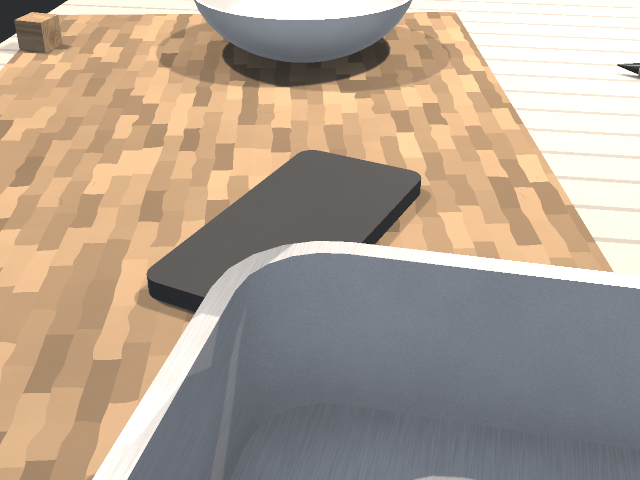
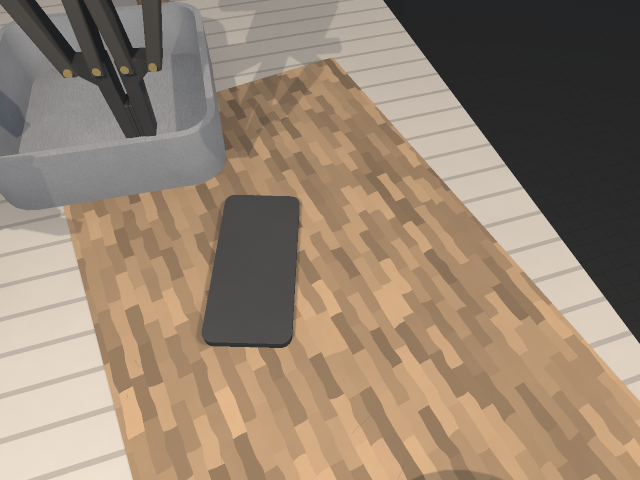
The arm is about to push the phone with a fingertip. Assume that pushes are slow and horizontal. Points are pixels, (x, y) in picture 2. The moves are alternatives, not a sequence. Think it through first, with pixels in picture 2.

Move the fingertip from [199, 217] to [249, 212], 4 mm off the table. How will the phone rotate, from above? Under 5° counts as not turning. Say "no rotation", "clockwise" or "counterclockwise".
Center of mass: [255, 263]
Looking along the push, its line passes 62 mm left of the center of mass.
Pushing on the left turns it clockwise.
Answer: clockwise

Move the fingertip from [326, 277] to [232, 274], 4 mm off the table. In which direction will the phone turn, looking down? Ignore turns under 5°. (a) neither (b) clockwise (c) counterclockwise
Center of mass: [255, 263]
Looking along the push, its line passes 12 mm left of the center of mass.
Pushing on the left turns it clockwise.
Answer: b

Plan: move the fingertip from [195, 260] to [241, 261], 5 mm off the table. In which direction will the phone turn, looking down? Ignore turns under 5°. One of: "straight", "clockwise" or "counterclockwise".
Center of mass: [255, 263]
Looking along the push, its line passes 2 mm left of the center of mass.
That leaves almost no lever to turn it.
Answer: straight

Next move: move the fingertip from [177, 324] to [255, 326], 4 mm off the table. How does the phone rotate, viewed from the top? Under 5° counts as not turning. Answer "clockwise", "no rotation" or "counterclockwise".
Center of mass: [255, 263]
Looking along the push, its line passes 62 mm right of the center of mass.
Pushing on the right turns it counterclockwise.
Answer: counterclockwise

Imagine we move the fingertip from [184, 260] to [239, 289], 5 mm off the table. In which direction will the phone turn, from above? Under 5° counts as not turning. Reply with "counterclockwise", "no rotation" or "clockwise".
Center of mass: [255, 263]
Looking along the push, its line passes 29 mm right of the center of mass.
Pushing on the right turns it counterclockwise.
Answer: counterclockwise

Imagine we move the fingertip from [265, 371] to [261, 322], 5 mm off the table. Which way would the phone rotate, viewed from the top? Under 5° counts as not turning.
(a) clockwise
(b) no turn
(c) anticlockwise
Center of mass: [255, 263]
The line of the push goes through the center of mass.
That leaves almost no lever to turn it.
Answer: b
